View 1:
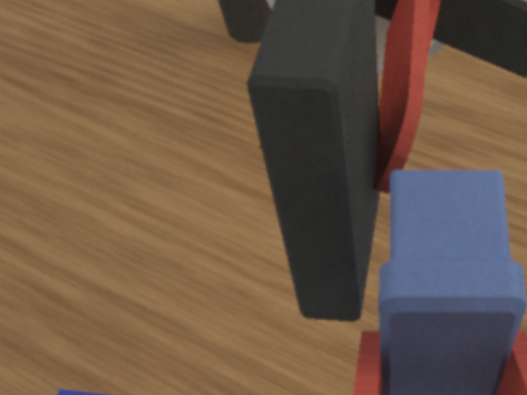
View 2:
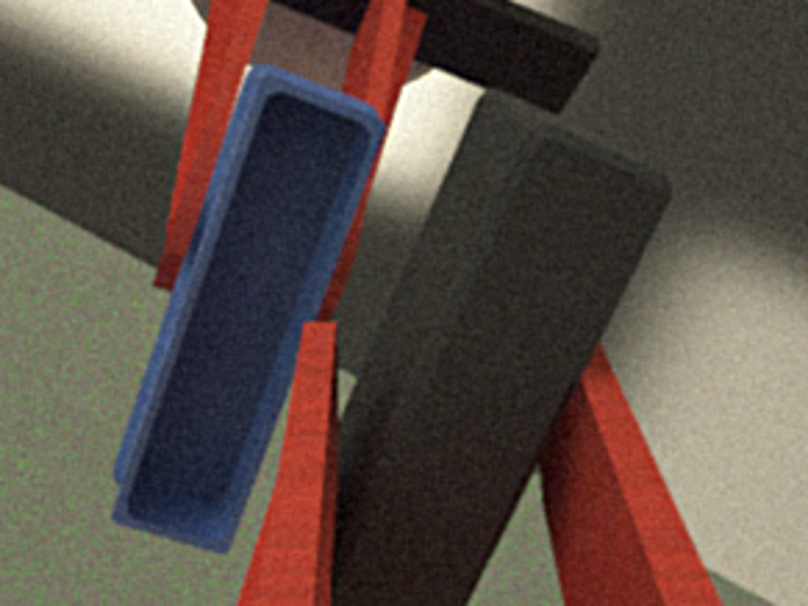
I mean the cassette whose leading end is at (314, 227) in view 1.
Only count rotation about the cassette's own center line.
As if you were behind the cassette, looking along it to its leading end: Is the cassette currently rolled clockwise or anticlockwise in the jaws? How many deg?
22° clockwise

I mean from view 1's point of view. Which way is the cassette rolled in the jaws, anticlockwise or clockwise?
Anticlockwise

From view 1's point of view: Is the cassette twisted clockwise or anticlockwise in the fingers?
Anticlockwise

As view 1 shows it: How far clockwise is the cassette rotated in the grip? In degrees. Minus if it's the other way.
-22
